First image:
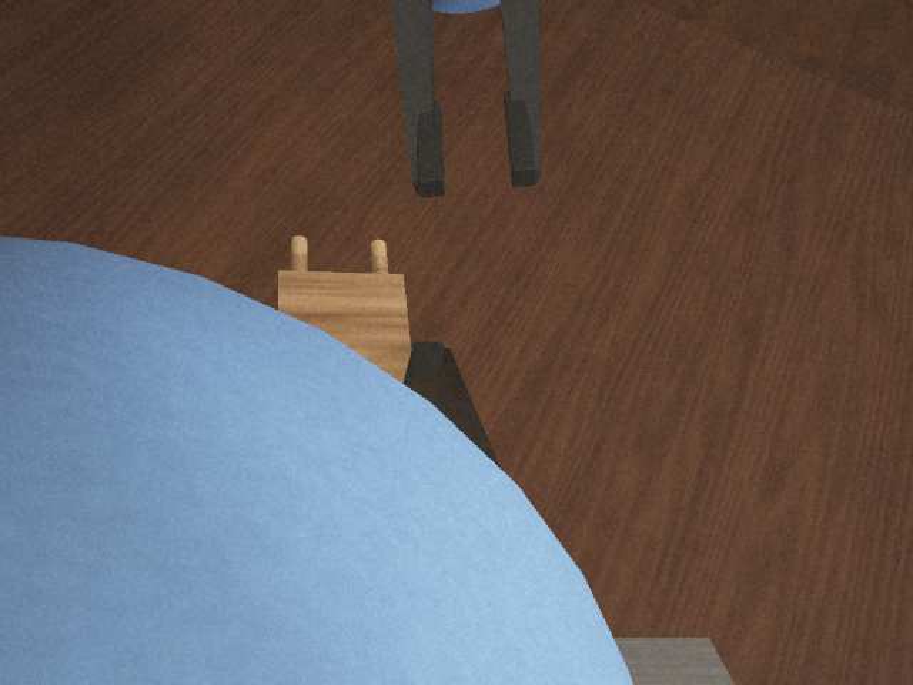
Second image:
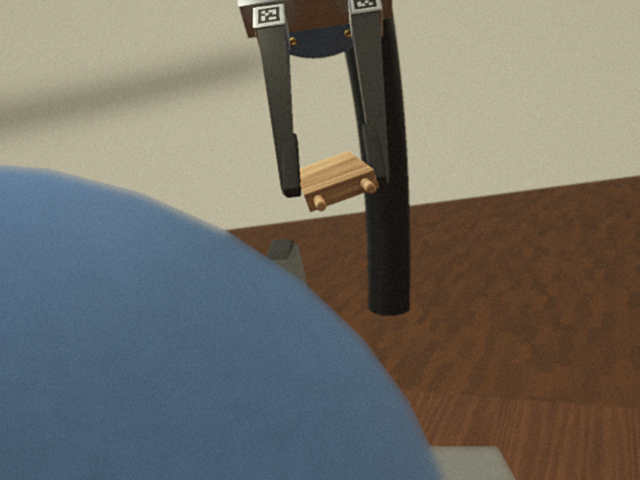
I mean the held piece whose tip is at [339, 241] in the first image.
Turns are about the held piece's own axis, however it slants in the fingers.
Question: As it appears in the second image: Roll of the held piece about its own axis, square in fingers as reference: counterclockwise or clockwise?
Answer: counterclockwise

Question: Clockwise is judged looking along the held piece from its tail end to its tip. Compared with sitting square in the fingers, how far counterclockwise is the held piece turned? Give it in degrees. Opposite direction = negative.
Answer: -11

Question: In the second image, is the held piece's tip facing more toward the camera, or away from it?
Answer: toward

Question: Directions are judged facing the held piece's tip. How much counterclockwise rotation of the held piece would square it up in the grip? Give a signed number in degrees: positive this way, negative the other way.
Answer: -11

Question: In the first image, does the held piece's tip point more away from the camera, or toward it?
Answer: away
